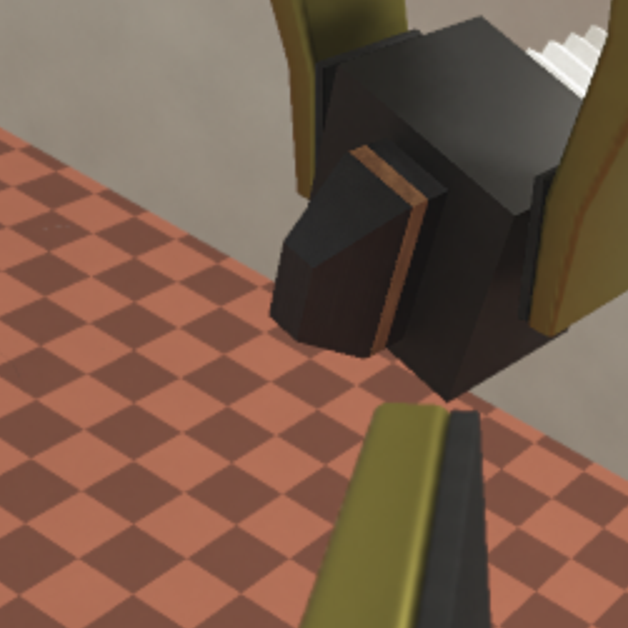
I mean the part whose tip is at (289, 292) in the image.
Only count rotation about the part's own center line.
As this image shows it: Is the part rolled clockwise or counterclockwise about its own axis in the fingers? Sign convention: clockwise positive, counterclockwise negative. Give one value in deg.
13.6
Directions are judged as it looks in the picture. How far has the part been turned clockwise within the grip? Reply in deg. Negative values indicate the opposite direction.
13.6
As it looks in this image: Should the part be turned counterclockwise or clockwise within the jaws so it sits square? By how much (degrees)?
Counterclockwise, 13.6 degrees
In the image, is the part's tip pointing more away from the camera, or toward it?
Toward
